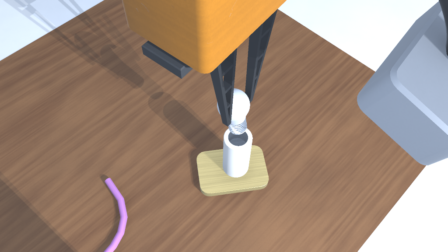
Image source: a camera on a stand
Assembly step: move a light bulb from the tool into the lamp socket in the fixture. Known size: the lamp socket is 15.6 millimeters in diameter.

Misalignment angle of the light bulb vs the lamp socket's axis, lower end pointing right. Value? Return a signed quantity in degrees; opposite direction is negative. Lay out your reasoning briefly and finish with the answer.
Lower end at [238, 127]
30 mm back along its center line: [233, 103]
If it were straight, that would be at [239, 103]
The difference has a component of 6.7 px left
At about 1.46 px/mm, that's 6.7 / 1.46 = 4.6 mm
Its tail end leans asin(4.6 / 30) = 9° that way, so its lower end points right
Final answer: 9
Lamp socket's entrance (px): [238, 137]
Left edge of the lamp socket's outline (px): [228, 136]
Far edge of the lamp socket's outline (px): [238, 128]
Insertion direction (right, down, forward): [-0.02, 0.54, 0.84]
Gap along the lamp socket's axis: 15.3 mm
